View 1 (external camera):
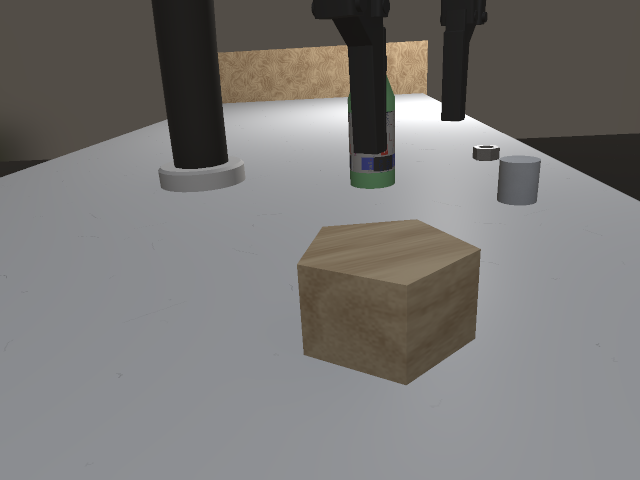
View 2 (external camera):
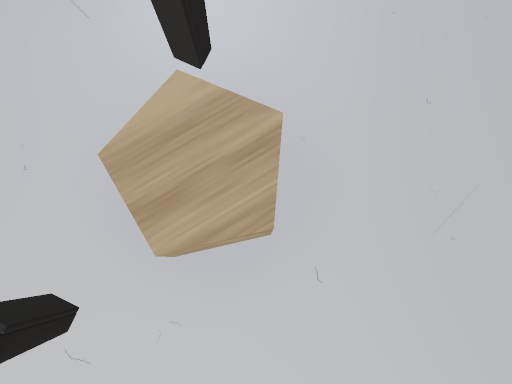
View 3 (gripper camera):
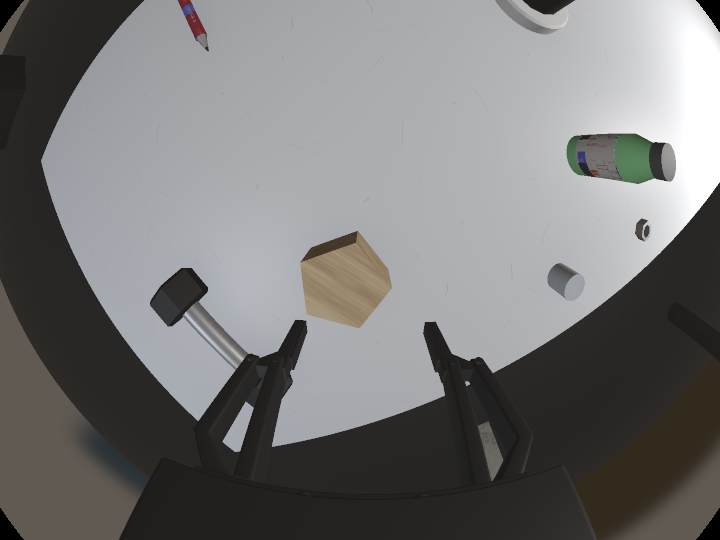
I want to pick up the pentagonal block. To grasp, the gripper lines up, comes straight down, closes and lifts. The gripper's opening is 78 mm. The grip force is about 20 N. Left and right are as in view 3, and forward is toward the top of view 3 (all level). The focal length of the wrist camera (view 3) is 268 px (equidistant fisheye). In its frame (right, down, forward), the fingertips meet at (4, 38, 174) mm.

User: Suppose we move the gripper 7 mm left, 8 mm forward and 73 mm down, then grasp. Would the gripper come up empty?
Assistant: Yes

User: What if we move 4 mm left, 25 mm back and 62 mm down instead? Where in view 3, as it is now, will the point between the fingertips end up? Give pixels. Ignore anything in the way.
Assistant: (360, 312)

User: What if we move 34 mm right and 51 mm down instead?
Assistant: (406, 294)

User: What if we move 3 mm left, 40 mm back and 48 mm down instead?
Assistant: (362, 336)

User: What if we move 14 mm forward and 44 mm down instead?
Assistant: (365, 282)

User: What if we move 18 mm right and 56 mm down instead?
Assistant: (387, 291)

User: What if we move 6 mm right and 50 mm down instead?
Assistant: (373, 294)

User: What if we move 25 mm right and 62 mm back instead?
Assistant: (396, 392)

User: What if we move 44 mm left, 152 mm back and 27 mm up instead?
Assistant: (316, 469)
